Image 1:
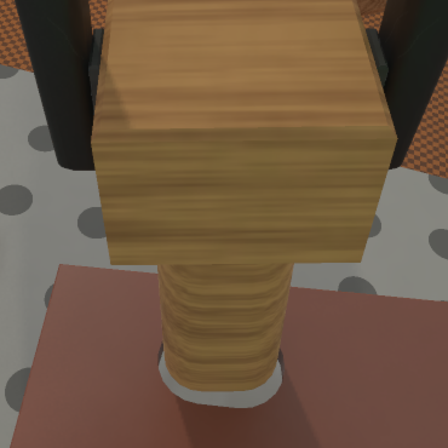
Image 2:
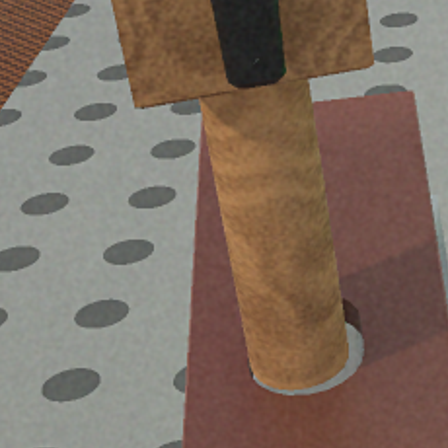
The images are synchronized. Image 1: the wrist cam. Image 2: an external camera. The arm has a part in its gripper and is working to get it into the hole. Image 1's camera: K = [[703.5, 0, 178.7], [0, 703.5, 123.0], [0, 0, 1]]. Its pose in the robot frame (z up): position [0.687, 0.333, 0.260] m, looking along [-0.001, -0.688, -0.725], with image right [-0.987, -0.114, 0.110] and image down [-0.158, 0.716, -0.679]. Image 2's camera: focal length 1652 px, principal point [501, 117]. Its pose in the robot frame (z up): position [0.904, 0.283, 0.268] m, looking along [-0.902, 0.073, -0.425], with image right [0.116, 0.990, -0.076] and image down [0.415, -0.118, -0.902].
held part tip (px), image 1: [220, 353]
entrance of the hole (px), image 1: [221, 360]
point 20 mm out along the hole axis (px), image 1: [225, 312]
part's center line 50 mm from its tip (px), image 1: [227, 206]
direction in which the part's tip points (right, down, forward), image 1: [0.02, 0.70, 0.72]
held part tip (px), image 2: [296, 342]
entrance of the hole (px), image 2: [305, 341]
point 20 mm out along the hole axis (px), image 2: [289, 243]
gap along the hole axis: 0.4 mm
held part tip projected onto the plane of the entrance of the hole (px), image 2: [297, 343]
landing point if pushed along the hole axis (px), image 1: [220, 354]
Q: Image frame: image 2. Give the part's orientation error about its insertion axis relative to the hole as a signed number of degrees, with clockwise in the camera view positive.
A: -7°
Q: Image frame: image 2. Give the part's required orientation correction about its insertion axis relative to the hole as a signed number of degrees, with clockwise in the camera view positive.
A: 7°
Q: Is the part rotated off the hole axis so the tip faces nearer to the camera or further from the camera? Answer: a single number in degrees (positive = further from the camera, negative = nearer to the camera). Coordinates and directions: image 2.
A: 1
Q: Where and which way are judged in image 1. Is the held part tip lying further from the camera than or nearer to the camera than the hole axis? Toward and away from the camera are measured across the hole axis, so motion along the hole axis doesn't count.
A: further
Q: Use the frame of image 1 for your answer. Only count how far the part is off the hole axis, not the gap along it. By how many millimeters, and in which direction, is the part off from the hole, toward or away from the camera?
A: 1.4 mm away from the camera
